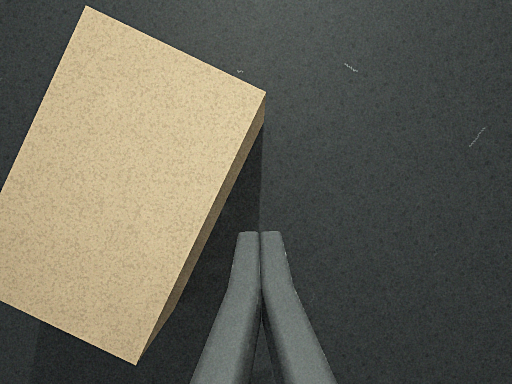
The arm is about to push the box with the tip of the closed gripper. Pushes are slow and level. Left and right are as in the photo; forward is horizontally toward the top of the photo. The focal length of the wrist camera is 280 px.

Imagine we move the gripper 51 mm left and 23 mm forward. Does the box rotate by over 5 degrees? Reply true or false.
false

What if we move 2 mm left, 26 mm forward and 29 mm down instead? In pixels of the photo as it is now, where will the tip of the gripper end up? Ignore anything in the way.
[256, 191]

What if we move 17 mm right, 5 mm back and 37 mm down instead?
[288, 243]

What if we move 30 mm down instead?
[260, 237]

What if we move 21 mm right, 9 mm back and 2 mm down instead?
[307, 269]

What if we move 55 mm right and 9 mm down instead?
[376, 246]

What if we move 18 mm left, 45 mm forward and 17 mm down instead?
[224, 151]
